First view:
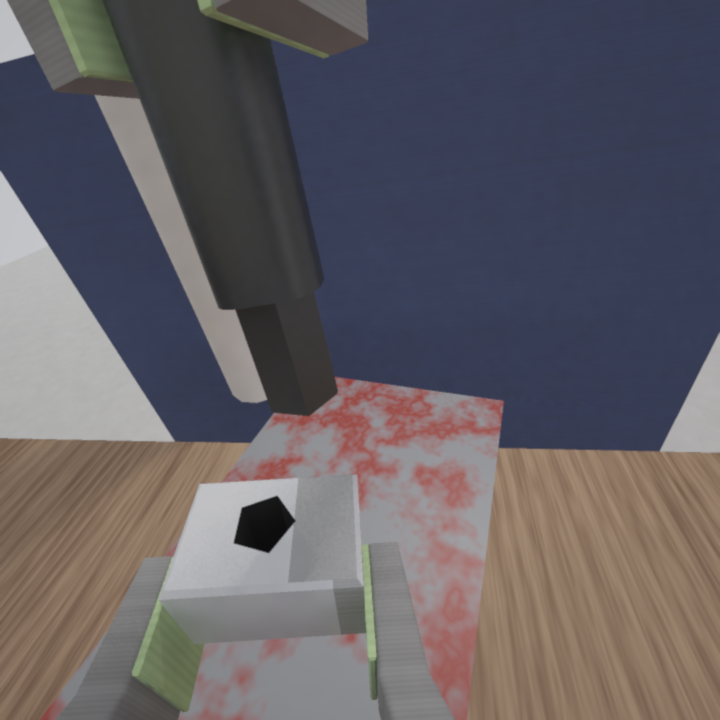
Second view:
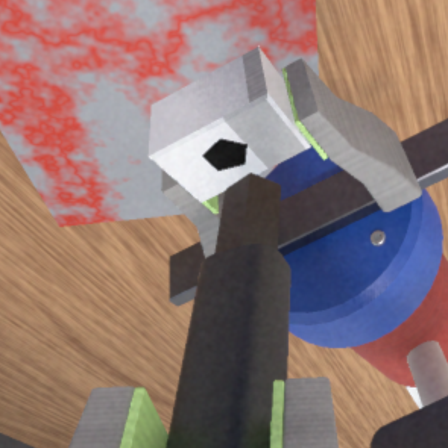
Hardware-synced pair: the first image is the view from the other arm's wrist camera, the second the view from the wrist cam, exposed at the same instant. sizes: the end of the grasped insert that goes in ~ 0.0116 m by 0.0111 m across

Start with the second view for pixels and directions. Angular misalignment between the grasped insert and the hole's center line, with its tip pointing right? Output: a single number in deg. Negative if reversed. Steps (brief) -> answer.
Tip at (254, 192)
30 mm back along its center line: (240, 323)
If it were straight, that would be at (273, 326)
The difference has a component of 32.7 px left
At about 6.07 px/mm, that's 32.7 / 6.07 = 5.4 mm
Its rear end leans asin(5.4 / 30) = 10° that way, so its tip points right
Answer: 10
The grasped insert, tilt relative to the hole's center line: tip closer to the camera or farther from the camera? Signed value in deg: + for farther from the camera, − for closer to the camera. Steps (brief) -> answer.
If it were straight, the grasped insert would be seen about 49° from end-on
It's seen about 46° from end-on
Its rear end leans 49 - 46 = 3° closer to the camera, so its tip points farther from the camera
Answer: 3
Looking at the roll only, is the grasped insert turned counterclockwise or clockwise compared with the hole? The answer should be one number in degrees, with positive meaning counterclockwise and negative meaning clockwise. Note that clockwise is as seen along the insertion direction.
-5
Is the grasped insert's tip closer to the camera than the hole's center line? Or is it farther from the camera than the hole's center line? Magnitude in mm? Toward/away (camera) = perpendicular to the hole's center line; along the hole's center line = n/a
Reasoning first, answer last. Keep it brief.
The second view: tip at (254, 192), hole at (226, 155)
The first view: tip at (304, 398), hole at (263, 523)
Let g be the gap along the axis, d the offset away from the second view's camera, and s the offset to the right in the second view
s ≈ 5.4 mm
In the second view it looks 8.4 mm out along the axis: 0.71 g + 0.71 d - 0.02 s = 8.4
In the first view it looks 15.8 mm out along the axis: 0.56 g - 0.5 d - 0.66 s = 15.8
Solving: g = 23.9 mm, d = -11.9 mm
Answer: closer, 11.9 mm
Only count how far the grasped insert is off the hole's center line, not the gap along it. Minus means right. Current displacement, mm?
-5.4 mm
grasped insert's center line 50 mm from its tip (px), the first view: (194, 27)
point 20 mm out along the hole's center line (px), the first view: (240, 453)
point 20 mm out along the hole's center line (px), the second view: (232, 216)
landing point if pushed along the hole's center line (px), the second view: (244, 117)
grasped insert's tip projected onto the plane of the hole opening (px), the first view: (318, 483)
